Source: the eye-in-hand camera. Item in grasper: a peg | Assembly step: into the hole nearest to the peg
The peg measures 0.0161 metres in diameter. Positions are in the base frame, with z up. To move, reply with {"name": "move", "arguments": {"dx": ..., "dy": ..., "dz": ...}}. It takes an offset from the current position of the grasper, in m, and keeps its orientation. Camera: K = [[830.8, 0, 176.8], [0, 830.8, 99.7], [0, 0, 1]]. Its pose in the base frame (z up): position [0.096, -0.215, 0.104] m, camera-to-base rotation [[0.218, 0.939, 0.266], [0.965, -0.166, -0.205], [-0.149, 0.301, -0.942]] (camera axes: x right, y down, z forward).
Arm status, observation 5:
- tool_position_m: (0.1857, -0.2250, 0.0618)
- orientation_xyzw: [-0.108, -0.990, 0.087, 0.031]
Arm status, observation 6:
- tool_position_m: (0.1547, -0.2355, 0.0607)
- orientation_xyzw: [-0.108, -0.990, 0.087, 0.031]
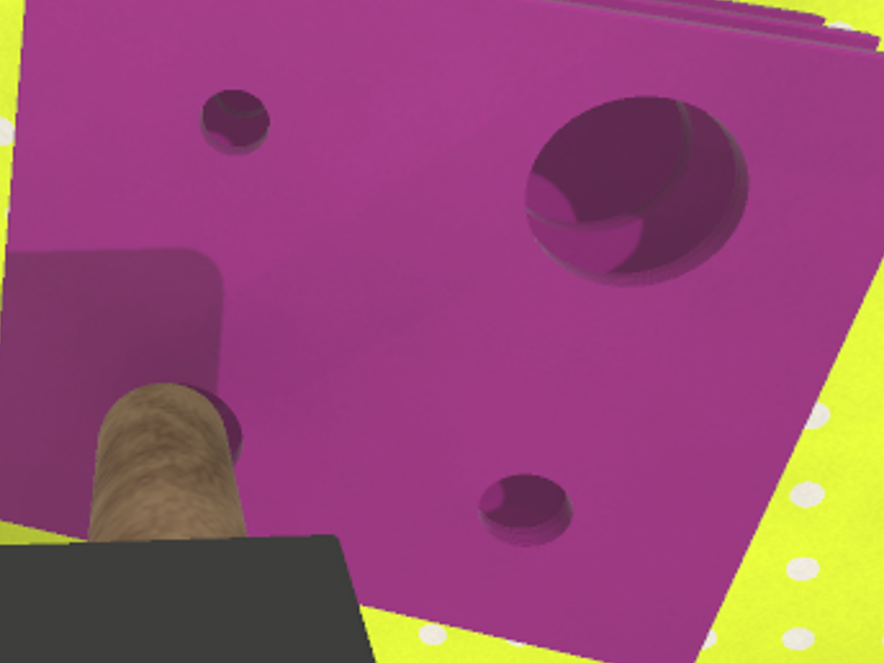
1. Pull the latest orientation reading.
[-0.108, -0.990, 0.087, 0.031]

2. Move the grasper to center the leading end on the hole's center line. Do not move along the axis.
{"name": "move", "arguments": {"dx": 0.0063, "dy": -0.0002, "dz": 0.0000}}

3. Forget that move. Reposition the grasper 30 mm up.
{"name": "move", "arguments": {"dx": 0.0000, "dy": 0.0000, "dz": 0.0300}}
